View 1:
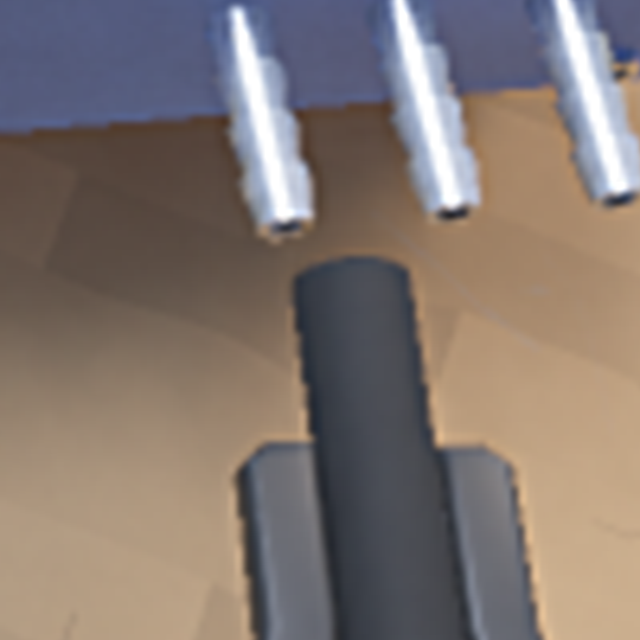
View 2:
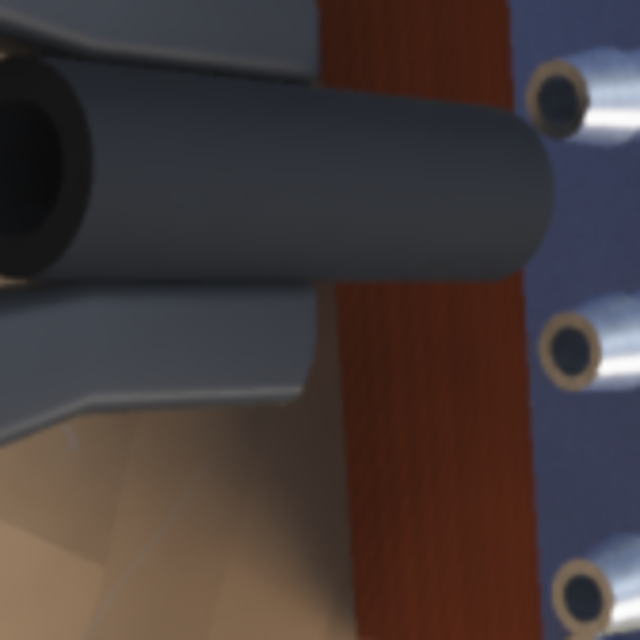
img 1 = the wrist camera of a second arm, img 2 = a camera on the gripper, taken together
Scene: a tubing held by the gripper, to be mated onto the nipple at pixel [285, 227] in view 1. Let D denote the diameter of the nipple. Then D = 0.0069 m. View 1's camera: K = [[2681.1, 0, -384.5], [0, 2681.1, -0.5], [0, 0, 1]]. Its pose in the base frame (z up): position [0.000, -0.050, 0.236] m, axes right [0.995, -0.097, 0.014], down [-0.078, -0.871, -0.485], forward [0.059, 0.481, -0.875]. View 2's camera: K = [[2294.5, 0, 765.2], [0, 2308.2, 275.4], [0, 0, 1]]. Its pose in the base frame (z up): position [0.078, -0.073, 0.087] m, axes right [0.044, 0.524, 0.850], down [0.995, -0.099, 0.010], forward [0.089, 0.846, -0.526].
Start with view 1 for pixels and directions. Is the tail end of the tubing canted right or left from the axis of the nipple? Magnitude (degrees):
Left, 6 degrees

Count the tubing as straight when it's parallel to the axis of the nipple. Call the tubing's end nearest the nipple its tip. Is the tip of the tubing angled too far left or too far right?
Too far right

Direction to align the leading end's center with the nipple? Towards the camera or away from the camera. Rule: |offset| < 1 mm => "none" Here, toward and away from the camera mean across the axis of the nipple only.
Towards

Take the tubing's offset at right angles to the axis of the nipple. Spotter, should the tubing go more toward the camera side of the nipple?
Yes

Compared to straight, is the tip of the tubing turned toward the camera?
No

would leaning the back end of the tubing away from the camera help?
yes

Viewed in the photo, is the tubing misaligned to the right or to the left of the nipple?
Right

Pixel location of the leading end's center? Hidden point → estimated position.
x=349, y=278

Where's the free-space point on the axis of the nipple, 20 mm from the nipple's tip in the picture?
x=331, y=418

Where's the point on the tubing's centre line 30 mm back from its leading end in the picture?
x=390, y=573

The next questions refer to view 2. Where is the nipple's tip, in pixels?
x=557, y=99

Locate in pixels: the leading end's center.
x=486, y=194

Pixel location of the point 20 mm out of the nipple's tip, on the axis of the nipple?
x=358, y=111

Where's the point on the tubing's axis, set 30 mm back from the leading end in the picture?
x=149, y=175

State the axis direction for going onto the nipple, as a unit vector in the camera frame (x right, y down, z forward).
[0.52, -0.10, 0.85]

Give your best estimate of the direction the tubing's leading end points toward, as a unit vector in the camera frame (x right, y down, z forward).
[0.52, 0.01, 0.85]

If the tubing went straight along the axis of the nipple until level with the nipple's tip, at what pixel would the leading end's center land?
x=532, y=189

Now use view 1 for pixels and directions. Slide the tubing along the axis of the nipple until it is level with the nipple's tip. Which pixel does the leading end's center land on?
x=338, y=233

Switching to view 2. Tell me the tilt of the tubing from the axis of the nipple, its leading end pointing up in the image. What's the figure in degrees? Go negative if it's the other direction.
-6
